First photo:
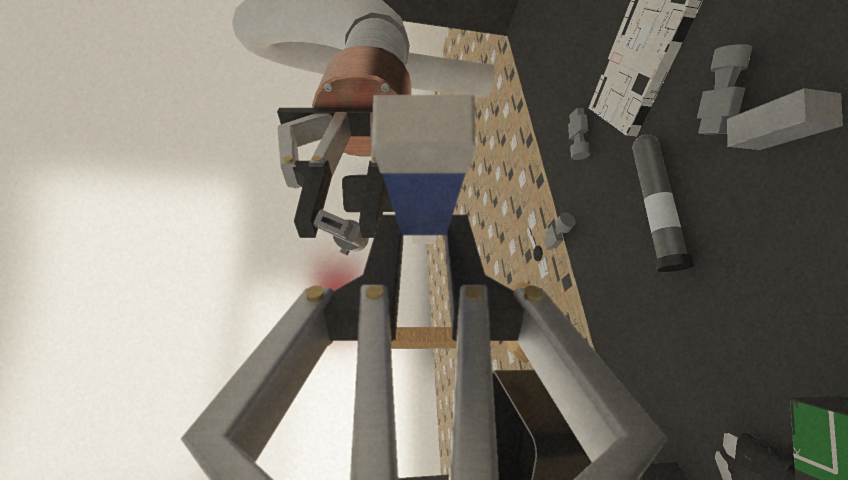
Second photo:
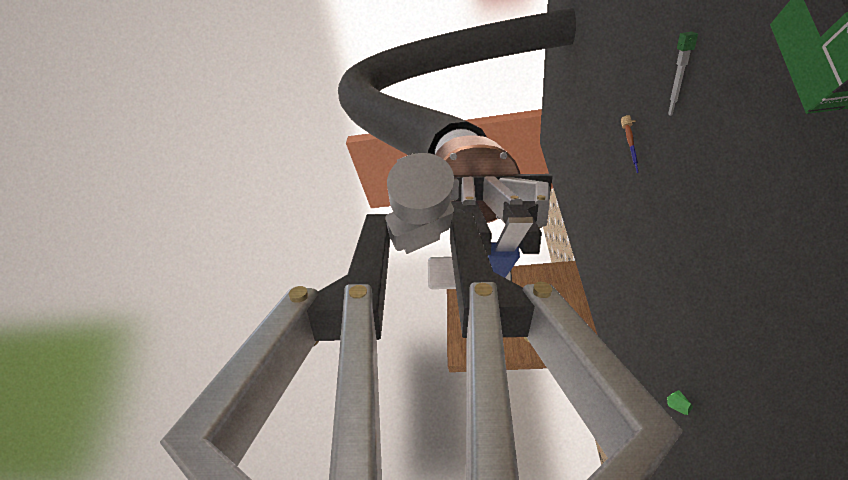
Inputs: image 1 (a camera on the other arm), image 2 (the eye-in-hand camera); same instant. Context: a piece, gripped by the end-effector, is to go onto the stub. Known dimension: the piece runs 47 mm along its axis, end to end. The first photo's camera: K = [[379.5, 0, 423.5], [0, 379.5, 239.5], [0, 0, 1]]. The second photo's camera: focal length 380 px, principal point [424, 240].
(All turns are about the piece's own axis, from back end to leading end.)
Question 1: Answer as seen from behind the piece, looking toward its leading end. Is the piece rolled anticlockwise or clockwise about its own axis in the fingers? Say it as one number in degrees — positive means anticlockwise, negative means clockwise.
24
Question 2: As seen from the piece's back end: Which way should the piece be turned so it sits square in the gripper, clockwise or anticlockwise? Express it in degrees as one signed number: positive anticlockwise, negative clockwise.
-24
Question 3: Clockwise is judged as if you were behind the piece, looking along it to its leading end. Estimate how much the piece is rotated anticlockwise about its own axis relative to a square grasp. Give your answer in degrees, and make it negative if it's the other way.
24
